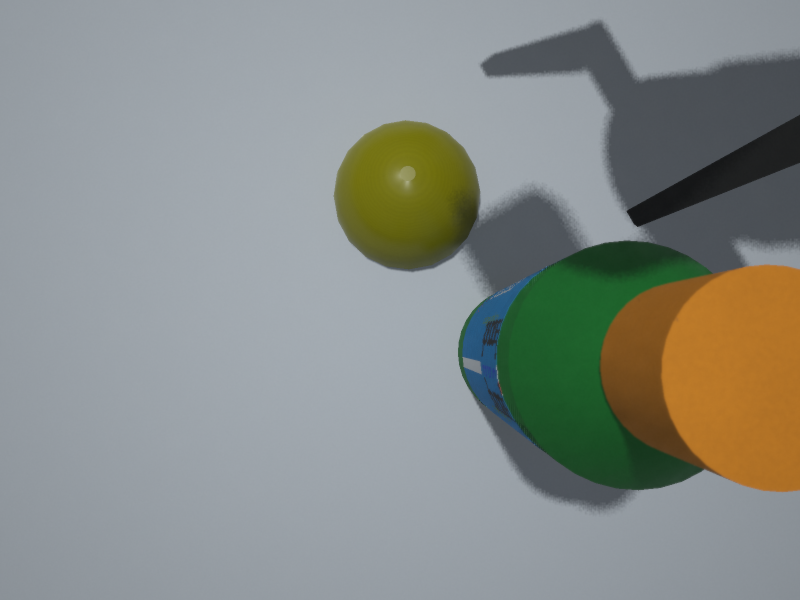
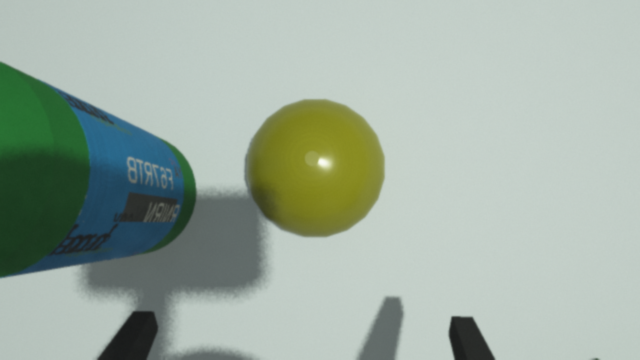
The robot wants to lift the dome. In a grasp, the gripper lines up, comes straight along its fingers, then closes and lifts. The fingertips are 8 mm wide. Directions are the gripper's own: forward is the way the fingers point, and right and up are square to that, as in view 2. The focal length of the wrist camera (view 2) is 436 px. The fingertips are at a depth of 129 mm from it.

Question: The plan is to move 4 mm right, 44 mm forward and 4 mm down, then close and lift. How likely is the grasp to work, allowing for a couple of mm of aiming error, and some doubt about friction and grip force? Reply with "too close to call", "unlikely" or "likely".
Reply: unlikely
